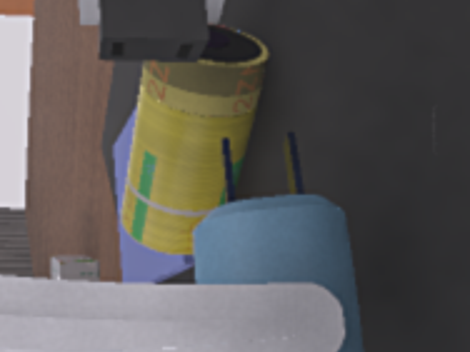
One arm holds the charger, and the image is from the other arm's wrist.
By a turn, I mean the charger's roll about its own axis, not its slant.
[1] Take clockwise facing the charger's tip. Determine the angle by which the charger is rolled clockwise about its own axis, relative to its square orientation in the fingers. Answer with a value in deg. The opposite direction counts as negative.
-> 11
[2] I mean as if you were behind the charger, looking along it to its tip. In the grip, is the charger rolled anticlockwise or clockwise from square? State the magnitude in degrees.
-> Anticlockwise, 11°
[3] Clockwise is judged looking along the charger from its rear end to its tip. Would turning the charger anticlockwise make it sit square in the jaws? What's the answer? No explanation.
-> No
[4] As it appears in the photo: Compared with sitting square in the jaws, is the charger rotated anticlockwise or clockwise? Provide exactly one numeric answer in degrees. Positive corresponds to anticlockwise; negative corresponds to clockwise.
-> 11
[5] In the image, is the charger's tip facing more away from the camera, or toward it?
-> Away
